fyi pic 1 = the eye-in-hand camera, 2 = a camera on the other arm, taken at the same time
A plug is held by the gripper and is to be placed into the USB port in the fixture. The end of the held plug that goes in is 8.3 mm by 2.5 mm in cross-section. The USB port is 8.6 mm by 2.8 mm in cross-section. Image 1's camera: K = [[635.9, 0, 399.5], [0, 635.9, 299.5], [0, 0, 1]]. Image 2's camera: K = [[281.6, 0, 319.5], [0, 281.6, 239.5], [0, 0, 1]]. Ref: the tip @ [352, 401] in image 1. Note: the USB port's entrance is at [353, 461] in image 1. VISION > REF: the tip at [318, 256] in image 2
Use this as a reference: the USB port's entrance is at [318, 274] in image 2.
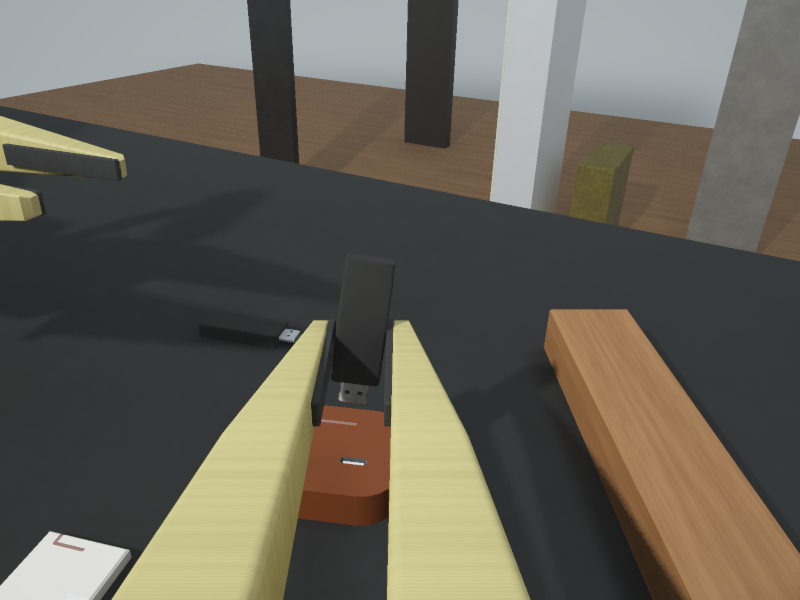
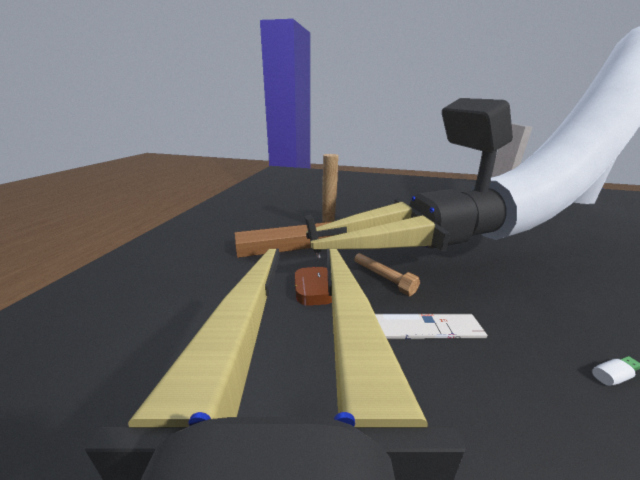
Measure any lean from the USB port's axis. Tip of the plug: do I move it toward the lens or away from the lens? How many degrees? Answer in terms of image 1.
Away from the lens, 11°
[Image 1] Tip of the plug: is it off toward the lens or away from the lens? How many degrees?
Toward the lens, 11°
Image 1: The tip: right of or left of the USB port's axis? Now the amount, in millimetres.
0.1 mm right
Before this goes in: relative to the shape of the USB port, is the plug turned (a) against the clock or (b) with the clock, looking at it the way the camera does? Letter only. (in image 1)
a
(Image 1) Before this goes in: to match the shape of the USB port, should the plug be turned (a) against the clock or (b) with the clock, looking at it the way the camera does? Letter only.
b
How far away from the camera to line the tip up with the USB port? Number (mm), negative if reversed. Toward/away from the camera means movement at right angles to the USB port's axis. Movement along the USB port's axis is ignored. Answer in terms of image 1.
-0.8
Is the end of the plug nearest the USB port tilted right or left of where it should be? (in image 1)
left
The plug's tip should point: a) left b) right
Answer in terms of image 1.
b
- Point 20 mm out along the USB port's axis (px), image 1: [352, 410]
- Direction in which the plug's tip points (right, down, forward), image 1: [-0.14, 0.95, 0.29]
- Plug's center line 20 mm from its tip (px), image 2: [314, 238]
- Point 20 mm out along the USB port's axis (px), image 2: [319, 258]
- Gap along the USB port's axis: 22.7 mm
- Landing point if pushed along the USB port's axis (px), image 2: [318, 274]
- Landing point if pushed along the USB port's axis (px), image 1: [353, 459]
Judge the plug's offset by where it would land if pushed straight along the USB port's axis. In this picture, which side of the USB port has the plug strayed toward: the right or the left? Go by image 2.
It has strayed toward the left.
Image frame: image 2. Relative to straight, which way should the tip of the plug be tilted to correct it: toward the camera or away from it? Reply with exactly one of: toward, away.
away
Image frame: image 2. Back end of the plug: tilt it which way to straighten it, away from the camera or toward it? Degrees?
Toward the camera, 3°
